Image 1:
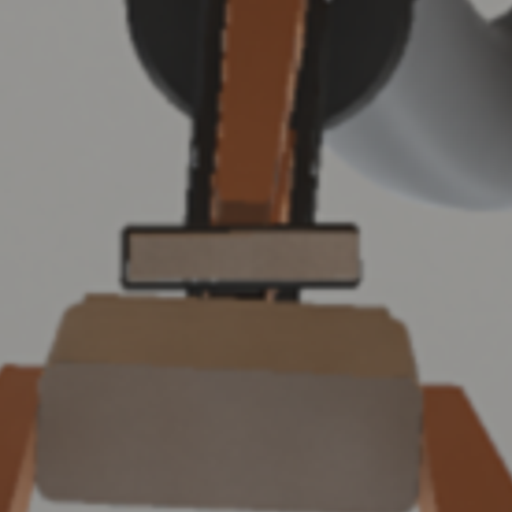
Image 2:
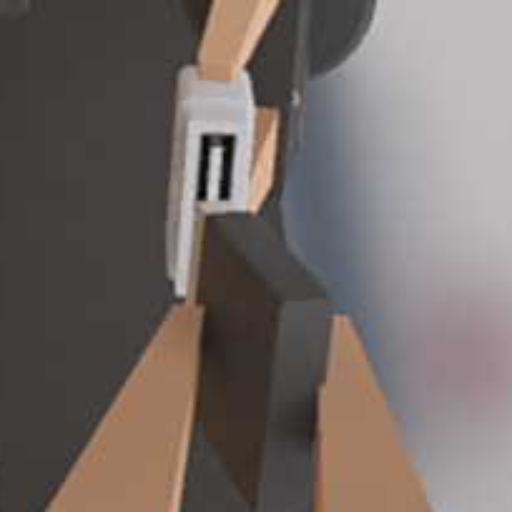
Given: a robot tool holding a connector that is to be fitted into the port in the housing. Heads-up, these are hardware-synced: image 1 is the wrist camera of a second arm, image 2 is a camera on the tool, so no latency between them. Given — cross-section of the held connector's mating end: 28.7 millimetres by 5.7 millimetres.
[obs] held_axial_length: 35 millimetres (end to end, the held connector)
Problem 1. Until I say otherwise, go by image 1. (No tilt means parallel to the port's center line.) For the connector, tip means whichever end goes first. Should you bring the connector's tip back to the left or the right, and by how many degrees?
The left, 4°
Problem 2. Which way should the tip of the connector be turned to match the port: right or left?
Left
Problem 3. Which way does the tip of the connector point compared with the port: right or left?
Right
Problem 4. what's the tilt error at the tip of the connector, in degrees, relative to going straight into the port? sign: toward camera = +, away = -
+18°
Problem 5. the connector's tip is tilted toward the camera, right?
yes
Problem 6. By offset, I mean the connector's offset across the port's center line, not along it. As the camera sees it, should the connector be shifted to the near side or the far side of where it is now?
the far side
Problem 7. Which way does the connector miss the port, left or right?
right
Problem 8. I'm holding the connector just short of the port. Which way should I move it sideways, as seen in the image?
Left.
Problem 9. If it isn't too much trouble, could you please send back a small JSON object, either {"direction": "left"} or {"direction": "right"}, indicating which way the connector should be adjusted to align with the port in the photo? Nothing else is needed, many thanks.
{"direction": "left"}
